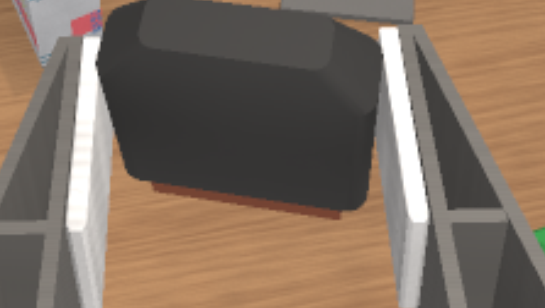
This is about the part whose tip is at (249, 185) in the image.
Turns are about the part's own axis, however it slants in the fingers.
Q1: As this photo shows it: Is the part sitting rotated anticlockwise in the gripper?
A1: No
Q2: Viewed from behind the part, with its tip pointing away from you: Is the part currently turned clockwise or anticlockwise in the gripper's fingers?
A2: Clockwise
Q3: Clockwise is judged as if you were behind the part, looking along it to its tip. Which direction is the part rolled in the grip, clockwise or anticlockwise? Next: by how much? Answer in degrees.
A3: Clockwise, 11.4°
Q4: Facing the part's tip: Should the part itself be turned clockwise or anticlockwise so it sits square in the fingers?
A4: Clockwise
